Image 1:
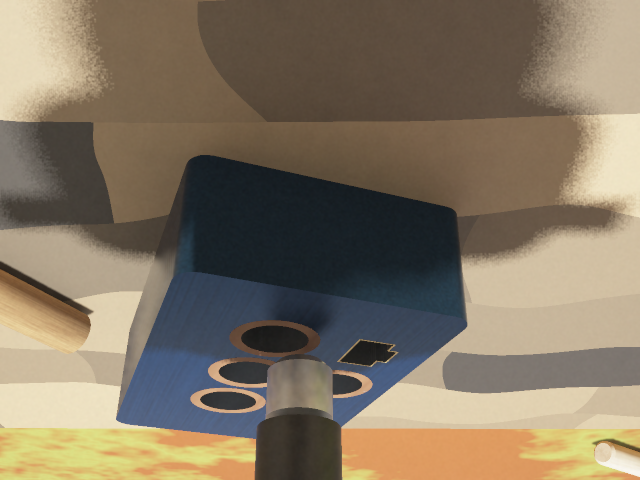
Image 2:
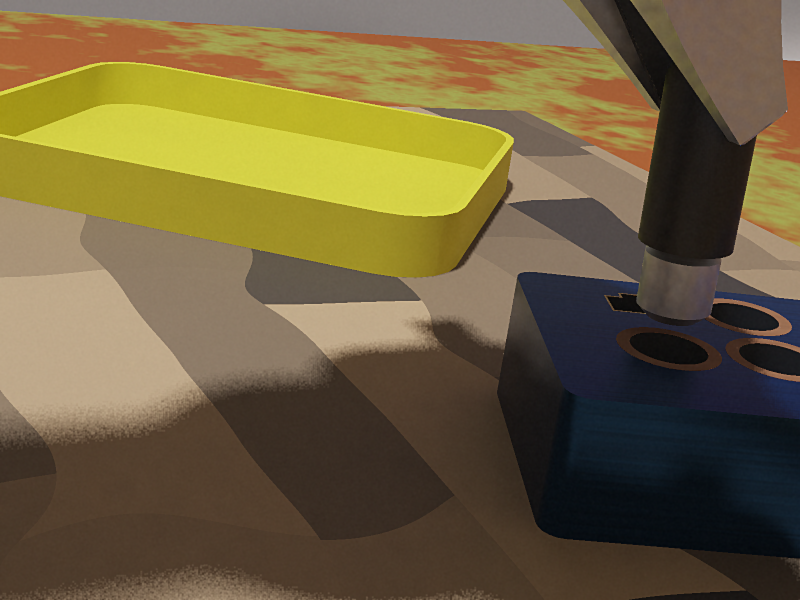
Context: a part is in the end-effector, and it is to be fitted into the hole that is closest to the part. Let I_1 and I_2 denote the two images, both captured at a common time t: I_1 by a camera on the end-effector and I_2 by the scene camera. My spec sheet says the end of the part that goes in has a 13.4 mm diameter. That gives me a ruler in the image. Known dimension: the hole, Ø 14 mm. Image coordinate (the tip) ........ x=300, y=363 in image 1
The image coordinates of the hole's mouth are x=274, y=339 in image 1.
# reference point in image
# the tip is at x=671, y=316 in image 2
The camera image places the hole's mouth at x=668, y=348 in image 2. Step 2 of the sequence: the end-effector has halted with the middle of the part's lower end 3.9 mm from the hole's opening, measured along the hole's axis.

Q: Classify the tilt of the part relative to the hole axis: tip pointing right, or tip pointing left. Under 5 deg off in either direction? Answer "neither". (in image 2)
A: neither
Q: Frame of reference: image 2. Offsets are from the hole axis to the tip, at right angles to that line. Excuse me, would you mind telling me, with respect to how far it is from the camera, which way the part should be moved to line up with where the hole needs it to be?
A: Nearer the camera
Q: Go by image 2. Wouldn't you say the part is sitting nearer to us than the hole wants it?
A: No
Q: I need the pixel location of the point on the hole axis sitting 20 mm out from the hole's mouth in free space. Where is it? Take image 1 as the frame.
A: x=270, y=435
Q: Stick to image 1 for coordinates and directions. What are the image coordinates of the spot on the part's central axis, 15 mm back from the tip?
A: x=299, y=434
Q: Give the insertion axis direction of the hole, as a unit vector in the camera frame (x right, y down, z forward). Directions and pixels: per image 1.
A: [0.01, -0.86, 0.52]
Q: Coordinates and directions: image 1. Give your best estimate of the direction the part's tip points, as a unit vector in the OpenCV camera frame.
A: [0.00, -0.84, 0.55]
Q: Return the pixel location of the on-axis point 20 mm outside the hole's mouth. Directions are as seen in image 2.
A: x=692, y=242
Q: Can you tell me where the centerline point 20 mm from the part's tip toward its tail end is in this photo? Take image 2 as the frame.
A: x=691, y=210
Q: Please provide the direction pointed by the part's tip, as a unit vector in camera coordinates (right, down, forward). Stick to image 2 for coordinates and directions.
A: [-0.09, 0.93, 0.36]
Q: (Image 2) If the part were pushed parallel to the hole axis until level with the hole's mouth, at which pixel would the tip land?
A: x=667, y=335
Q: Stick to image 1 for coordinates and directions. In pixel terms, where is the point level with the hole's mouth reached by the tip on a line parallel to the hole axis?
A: x=300, y=346
